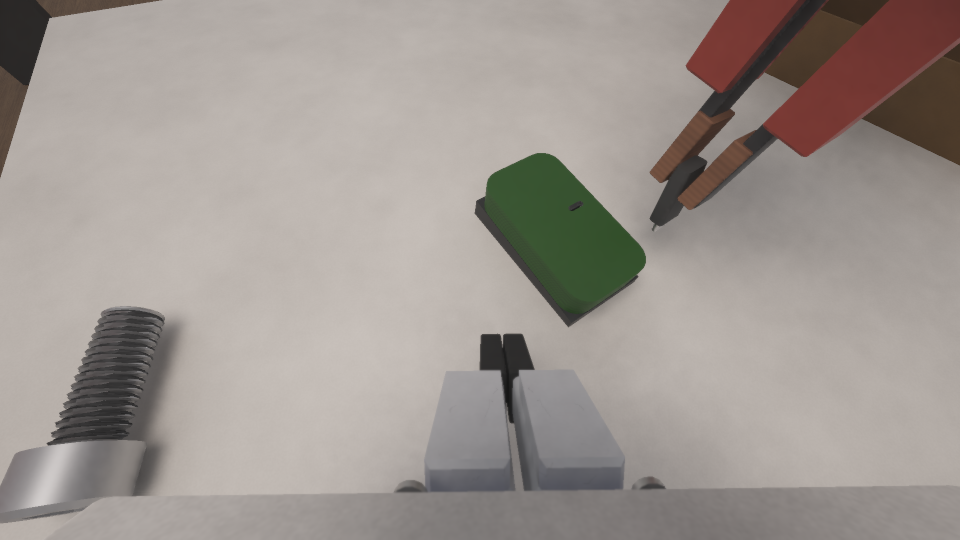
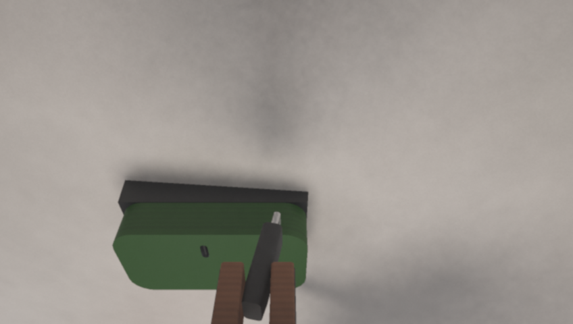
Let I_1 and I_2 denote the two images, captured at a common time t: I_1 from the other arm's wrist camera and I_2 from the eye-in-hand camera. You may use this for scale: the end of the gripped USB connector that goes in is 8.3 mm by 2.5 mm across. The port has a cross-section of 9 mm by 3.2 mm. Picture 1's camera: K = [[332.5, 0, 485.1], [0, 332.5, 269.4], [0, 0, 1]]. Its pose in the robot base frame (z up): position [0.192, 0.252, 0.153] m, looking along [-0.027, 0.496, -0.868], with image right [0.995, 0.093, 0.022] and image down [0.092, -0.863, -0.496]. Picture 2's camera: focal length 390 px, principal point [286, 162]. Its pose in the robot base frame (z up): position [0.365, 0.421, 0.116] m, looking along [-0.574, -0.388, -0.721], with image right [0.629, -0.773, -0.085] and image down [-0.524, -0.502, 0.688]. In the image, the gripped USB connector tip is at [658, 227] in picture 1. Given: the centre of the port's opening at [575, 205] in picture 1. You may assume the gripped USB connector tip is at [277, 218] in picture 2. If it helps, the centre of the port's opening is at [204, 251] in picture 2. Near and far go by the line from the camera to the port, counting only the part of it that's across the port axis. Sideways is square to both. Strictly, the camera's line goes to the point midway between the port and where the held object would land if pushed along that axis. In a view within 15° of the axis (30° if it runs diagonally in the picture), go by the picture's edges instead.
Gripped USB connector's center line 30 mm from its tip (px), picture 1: [685, 177]
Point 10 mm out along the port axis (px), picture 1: [582, 193]
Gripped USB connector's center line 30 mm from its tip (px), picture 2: [257, 292]
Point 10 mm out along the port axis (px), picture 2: [200, 272]
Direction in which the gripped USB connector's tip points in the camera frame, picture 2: [0.20, -0.69, 0.70]
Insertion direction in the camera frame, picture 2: [0.00, -0.69, 0.72]
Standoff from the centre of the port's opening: 2.0 mm
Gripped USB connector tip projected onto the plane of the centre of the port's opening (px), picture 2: [277, 213]
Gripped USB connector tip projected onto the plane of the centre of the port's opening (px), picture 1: [655, 229]
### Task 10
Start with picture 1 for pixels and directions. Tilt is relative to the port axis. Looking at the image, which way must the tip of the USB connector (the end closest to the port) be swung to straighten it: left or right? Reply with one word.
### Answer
left
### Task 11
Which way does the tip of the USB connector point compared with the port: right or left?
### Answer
Right
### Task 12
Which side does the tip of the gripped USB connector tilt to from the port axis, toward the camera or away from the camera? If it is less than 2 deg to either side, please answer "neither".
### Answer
Toward
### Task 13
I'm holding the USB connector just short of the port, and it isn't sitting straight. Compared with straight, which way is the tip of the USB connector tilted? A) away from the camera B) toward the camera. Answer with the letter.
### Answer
B
